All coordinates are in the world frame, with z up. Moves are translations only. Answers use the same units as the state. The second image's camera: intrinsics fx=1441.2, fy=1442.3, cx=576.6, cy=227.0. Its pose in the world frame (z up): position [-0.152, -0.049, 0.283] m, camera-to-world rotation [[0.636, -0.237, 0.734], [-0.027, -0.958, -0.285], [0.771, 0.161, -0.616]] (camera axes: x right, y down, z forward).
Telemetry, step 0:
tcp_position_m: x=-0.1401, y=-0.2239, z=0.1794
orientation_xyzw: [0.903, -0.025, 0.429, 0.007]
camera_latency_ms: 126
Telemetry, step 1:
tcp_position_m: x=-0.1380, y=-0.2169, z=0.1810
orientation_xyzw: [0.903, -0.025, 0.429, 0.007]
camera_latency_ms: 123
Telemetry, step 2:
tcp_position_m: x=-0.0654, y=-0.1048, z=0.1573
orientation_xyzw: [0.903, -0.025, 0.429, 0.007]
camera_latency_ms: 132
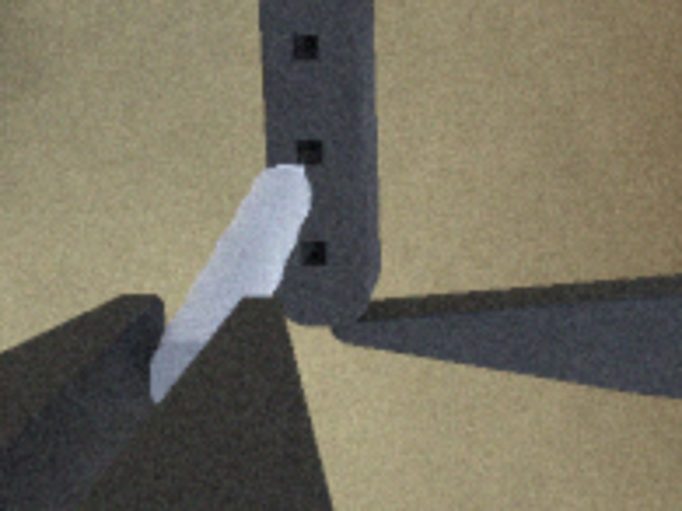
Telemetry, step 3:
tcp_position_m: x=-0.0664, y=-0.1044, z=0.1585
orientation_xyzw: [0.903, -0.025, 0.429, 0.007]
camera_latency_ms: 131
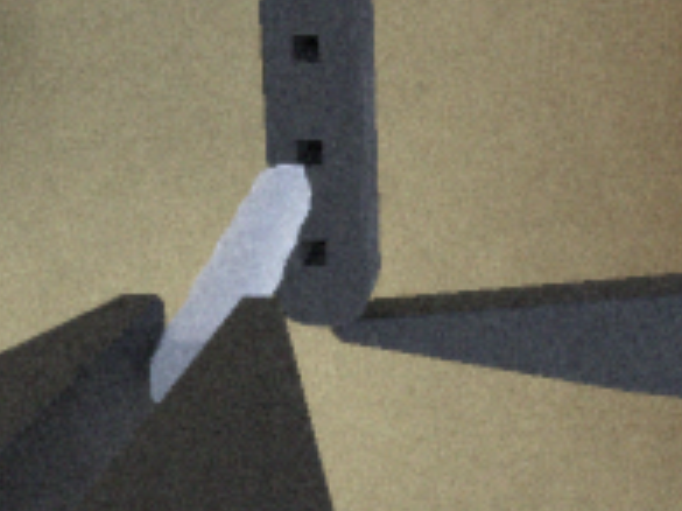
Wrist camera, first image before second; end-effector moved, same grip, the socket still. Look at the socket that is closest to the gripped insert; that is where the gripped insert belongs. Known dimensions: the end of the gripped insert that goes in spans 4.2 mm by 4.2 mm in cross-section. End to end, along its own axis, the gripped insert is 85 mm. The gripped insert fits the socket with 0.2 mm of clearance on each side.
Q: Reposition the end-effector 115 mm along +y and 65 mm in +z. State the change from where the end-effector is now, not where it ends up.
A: x=0.0000, y=0.1150, z=0.0650
